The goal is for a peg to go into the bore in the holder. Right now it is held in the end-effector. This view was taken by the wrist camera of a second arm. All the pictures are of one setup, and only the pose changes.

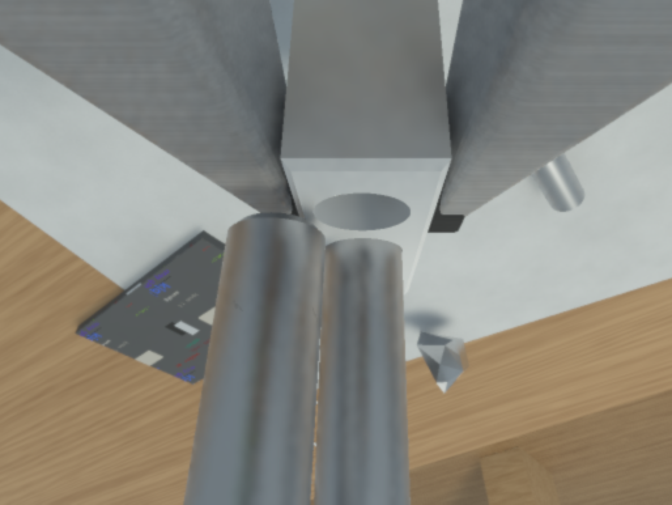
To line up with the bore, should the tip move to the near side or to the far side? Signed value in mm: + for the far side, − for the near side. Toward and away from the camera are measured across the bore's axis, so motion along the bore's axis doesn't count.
-3.0

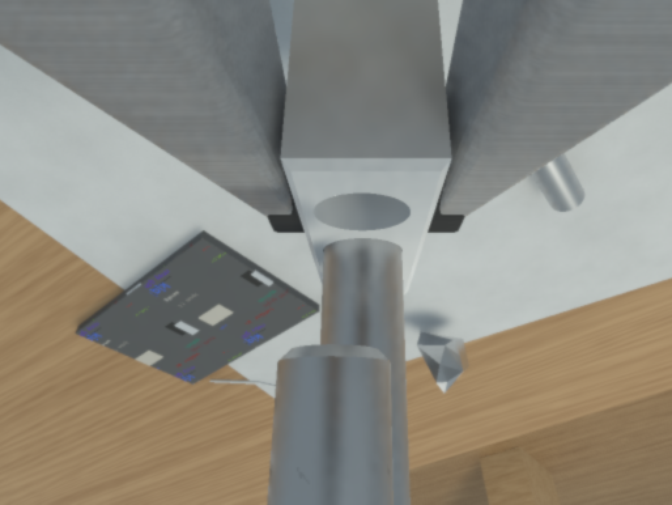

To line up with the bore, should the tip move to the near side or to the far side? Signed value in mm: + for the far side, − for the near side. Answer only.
1.9

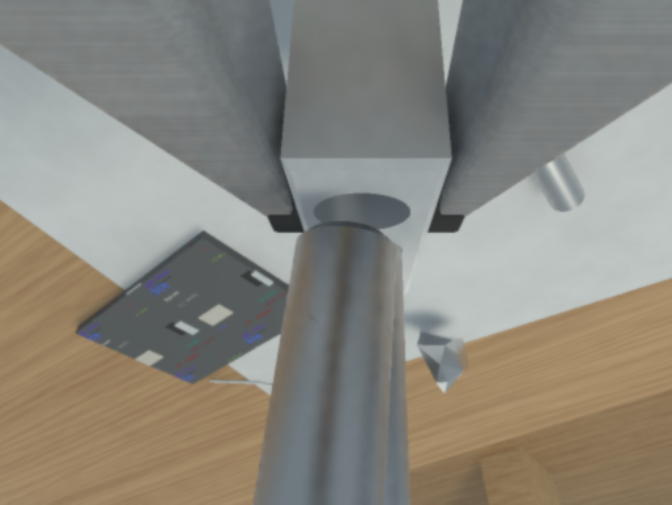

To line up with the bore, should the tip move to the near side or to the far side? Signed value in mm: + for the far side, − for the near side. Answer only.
1.6

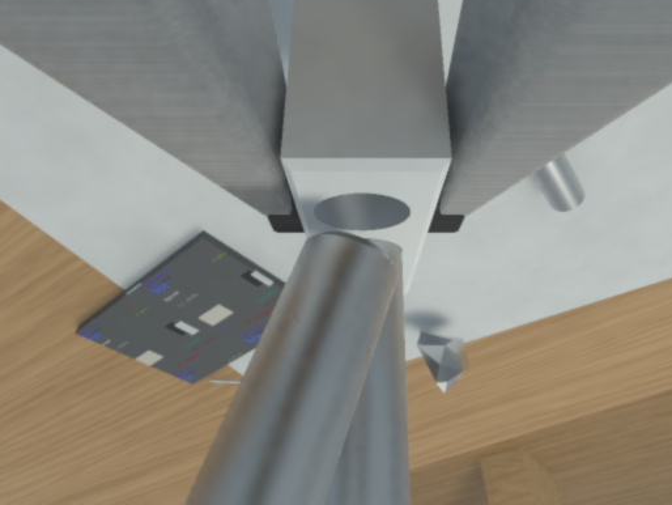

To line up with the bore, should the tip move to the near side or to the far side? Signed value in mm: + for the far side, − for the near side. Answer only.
-1.0

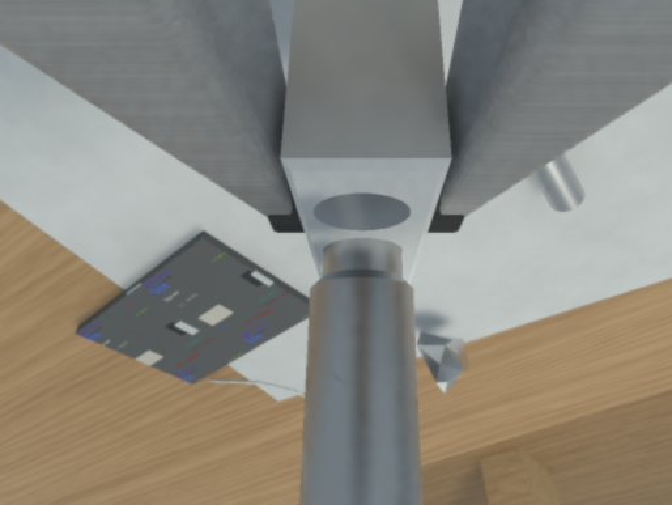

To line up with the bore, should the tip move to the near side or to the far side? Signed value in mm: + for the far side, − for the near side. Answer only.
0.0

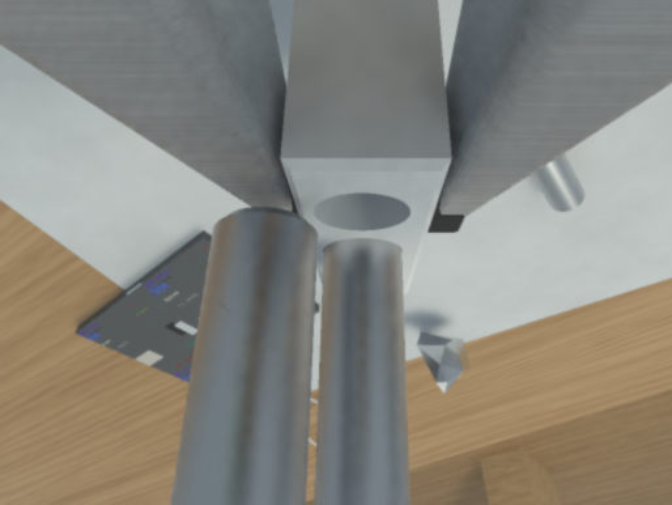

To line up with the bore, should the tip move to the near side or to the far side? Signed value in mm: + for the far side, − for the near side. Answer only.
2.1

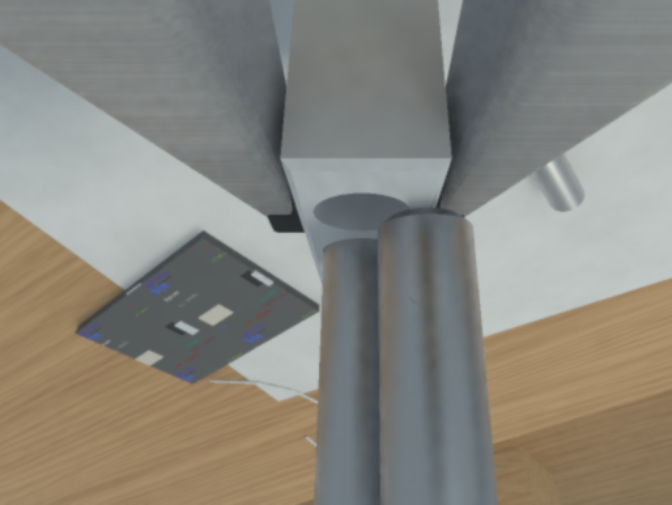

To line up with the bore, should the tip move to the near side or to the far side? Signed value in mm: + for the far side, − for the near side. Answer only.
-3.4

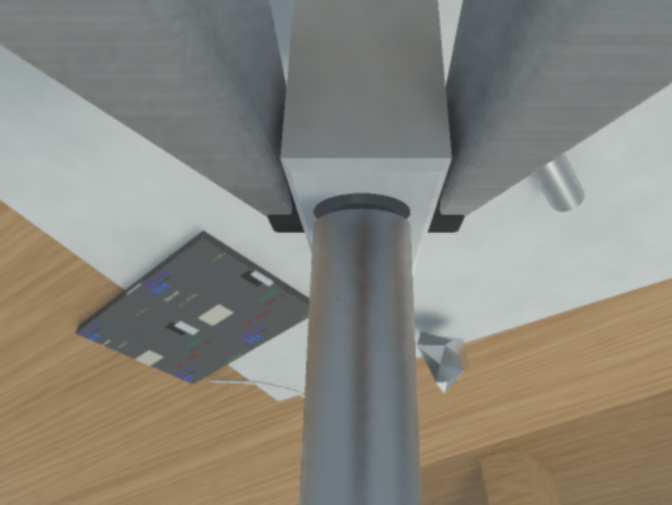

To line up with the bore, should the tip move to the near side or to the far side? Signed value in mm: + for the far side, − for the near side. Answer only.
0.0
